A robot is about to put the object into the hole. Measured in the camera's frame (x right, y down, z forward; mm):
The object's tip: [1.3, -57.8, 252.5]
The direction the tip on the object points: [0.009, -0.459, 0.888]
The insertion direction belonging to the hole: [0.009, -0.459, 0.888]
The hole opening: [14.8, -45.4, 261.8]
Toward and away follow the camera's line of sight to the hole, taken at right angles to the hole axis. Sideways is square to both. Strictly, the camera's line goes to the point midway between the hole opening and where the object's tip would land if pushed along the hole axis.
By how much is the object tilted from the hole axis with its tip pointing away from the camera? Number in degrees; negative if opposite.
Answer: 0

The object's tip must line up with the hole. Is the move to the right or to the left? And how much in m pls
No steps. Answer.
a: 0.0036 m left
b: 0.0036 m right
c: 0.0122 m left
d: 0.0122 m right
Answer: d

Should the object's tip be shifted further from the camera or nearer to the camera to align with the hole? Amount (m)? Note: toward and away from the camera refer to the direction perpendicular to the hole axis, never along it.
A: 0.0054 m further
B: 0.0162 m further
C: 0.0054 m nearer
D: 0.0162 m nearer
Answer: B
